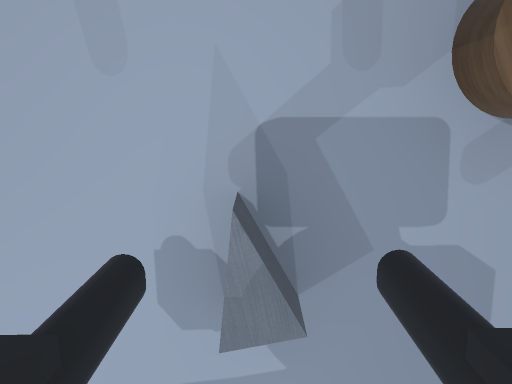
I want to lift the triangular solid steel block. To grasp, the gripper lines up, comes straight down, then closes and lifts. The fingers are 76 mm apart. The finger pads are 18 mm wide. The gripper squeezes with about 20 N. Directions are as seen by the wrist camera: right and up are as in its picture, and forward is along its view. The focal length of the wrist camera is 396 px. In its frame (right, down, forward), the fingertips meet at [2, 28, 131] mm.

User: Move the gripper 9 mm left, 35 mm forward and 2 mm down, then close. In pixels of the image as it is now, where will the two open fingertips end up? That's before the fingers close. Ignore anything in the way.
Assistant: [147, 263] and [328, 260]

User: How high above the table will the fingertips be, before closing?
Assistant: 11 mm

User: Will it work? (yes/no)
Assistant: yes
